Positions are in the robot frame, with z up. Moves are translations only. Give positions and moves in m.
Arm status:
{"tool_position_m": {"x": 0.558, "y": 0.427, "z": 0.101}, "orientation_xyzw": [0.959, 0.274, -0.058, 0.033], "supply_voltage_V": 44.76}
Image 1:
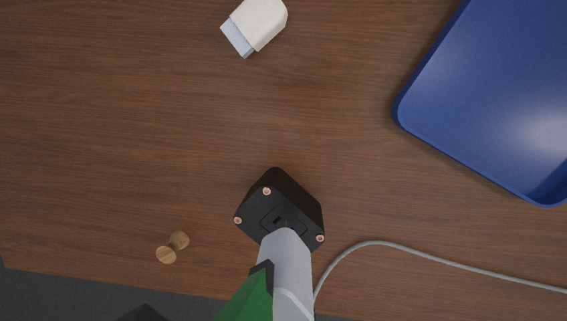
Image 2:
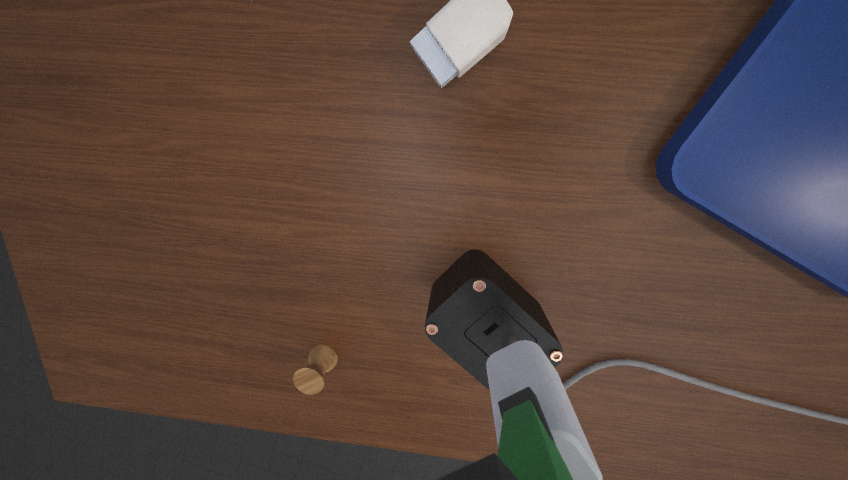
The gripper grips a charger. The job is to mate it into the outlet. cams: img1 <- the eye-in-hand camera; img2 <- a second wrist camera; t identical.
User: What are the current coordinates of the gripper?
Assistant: {"x": 0.558, "y": 0.427, "z": 0.101}
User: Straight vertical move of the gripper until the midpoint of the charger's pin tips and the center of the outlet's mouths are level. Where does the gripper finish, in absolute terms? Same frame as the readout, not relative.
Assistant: {"x": 0.558, "y": 0.427, "z": 0.089}
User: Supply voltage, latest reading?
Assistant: 44.76 V
